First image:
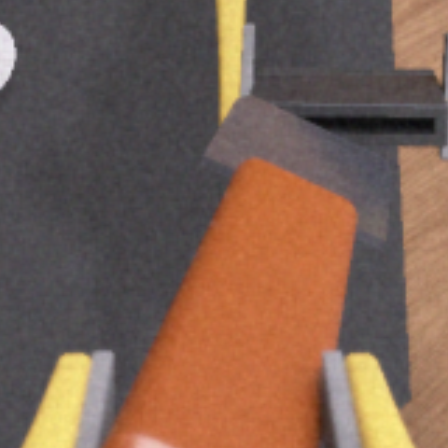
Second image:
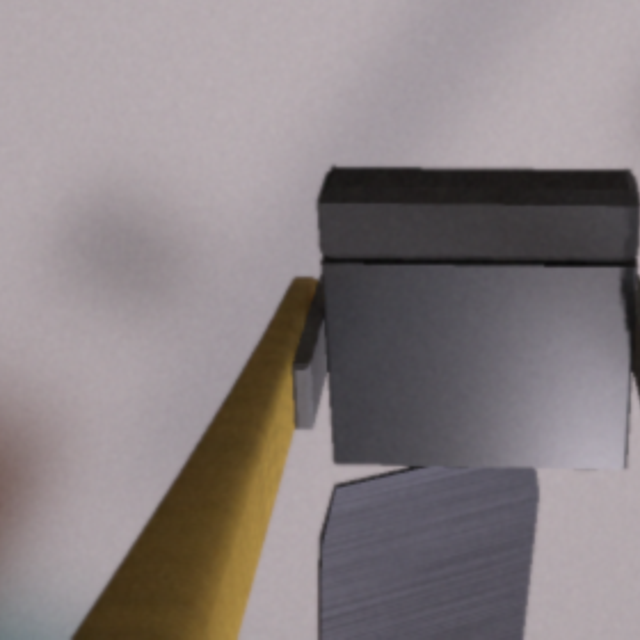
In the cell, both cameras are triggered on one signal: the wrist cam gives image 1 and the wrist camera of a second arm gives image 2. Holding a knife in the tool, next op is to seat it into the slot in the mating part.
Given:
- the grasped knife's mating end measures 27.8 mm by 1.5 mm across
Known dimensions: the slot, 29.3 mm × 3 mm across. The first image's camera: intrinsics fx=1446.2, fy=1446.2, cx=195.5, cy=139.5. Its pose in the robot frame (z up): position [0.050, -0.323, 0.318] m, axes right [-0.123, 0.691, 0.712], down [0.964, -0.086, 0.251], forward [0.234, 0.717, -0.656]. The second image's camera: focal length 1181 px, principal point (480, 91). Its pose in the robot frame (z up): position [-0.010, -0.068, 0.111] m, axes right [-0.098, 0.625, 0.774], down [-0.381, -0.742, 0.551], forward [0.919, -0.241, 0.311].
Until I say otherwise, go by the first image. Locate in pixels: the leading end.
(316, 127)
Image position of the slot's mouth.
(347, 125)
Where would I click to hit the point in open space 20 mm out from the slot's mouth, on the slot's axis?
(349, 153)
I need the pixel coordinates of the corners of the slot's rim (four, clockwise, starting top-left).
(259, 115), (436, 117), (435, 134), (259, 132)
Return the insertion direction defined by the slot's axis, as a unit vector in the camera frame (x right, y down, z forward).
[0.09, -0.22, 0.97]
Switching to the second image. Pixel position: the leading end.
(436, 462)
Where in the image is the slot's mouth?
(480, 448)
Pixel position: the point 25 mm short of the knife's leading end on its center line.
(426, 617)
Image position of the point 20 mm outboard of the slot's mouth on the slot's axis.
(481, 580)
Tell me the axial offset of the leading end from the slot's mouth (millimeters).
2.2 mm
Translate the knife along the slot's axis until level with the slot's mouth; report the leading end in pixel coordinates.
(435, 447)
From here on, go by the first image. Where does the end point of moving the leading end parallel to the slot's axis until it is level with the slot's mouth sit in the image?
(316, 124)
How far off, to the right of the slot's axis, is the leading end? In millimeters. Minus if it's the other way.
-5.2
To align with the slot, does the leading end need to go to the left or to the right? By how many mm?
Right, 5.2 mm
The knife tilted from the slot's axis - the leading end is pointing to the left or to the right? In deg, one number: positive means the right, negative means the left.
4
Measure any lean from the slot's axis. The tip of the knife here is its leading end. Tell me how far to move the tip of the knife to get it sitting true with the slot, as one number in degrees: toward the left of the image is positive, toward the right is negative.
4°
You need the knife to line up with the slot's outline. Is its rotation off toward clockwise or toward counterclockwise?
It's off toward clockwise.
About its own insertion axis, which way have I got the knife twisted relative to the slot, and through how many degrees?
Clockwise, through 24 degrees.
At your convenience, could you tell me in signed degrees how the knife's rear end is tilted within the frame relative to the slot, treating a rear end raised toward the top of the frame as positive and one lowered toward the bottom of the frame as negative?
-2°
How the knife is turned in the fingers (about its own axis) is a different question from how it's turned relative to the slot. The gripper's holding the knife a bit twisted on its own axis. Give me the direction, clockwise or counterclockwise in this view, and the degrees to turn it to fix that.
Counterclockwise, 24°
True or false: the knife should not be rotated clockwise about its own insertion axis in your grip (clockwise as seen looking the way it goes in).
True
